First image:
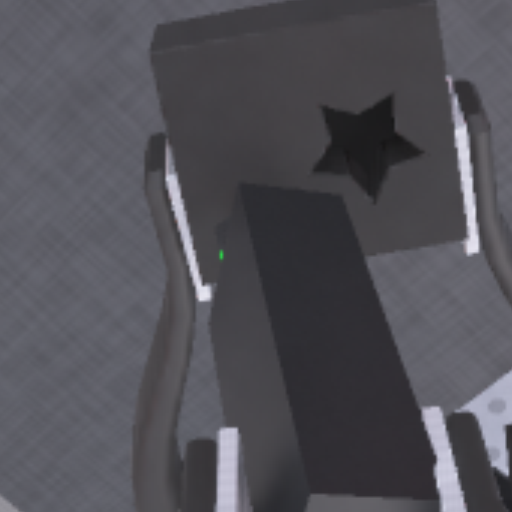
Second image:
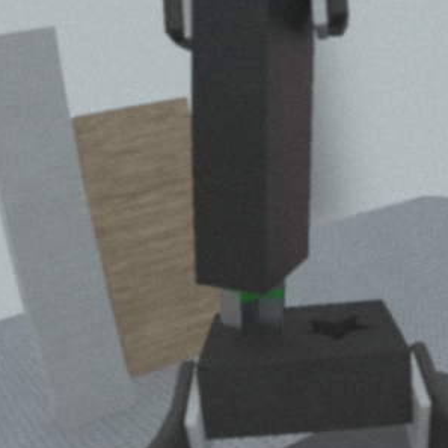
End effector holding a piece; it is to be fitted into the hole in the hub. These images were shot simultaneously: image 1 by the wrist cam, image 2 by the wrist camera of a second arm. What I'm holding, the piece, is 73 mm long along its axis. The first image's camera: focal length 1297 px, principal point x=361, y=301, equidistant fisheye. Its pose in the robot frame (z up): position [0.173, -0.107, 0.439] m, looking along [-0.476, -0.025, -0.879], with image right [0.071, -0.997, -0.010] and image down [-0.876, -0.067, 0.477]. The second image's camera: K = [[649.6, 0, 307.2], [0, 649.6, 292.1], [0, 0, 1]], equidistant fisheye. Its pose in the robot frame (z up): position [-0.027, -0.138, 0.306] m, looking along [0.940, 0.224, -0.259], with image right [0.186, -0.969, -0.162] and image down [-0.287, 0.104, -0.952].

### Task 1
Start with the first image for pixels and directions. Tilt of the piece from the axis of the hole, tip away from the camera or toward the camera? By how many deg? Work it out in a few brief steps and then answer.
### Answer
If it were straight, the piece would be seen about 23° from end-on
It's seen about 31° from end-on
Its tail end leans 31 - 23 = 8° away from the camera, so its tip points toward the camera
So: toward, 8°

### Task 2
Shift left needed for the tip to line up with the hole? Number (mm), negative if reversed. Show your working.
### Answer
Tip at x=262, y=217, hole at x=364, y=146
Gap along the axis ≈ 3.9 mm
Pushed straight in, it lands at x=262, y=207
Its miss has a component of 108.6 px left
Scale that way ≈ 6.78 px/mm
Offset = 108.6 / 6.78 = 16.0 mm
So: -16.0

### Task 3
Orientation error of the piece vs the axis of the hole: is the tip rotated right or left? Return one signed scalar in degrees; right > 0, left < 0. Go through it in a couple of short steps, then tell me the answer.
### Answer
Tip at x=262, y=217
50 mm back along its center line: x=317, y=435
If it were straight, that would be at x=266, y=393
The difference has a component of 44.3 px right
At about 8.83 px/mm, that's 44.3 / 8.83 = 5.0 mm
Its tail end leans asin(5.0 / 50) = 6° that way, so its tip points left
So: -6

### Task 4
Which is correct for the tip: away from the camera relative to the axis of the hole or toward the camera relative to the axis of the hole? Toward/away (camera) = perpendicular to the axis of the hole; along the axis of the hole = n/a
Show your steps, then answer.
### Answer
The first image: tip at x=262, y=217, hole at x=364, y=146
The second image: tip at x=255, y=324, hole at x=334, y=326
Let g be the gap along the axis, d the offset away from the first image's camera, and s the offset to the right in the first image
s ≈ -16.0 mm
In the first image it looks 6.6 mm out along the axis: 0.35 g + 0.93 d + 0.11 s = 6.6
In the second image it looks 1.5 mm out along the axis: 0.95 g - 0.3 d = 1.5
Solving: g = 3.9 mm, d = 7.5 mm
So: away

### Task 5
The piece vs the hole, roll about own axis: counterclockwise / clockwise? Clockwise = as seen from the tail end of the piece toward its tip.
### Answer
clockwise

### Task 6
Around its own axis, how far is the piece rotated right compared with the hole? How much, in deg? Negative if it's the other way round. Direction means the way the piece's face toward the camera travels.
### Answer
+22

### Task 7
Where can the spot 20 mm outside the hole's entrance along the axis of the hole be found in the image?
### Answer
x=376, y=198

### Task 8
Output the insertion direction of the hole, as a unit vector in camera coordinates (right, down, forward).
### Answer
[-0.08, -0.45, 0.89]

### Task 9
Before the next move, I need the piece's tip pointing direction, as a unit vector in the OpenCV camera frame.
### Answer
[-0.19, -0.55, 0.81]

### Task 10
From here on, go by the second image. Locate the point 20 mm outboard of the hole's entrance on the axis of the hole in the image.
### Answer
x=328, y=235

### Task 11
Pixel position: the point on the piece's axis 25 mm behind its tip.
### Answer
x=255, y=205

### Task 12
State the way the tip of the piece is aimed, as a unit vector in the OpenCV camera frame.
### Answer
[-0.02, 0.93, 0.38]

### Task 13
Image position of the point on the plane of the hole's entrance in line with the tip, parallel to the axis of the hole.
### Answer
x=257, y=342

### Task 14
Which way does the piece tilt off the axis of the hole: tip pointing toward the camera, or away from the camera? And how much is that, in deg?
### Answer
away, 8°

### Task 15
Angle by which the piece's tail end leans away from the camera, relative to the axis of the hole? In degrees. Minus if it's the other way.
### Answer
-8
